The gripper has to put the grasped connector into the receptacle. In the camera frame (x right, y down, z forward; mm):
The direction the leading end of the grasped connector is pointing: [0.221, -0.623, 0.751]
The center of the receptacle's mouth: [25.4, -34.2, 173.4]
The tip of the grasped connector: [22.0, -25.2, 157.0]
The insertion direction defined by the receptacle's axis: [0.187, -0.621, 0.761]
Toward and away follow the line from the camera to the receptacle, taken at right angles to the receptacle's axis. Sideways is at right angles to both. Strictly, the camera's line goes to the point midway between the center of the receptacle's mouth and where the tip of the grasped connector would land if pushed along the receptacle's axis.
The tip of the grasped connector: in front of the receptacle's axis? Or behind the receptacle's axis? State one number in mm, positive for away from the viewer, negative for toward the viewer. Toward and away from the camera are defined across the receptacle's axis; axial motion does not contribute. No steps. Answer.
-3.4
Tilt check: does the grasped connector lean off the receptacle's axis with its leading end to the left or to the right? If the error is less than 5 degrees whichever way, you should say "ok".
ok
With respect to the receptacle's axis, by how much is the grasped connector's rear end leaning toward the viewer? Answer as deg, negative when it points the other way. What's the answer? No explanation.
-1
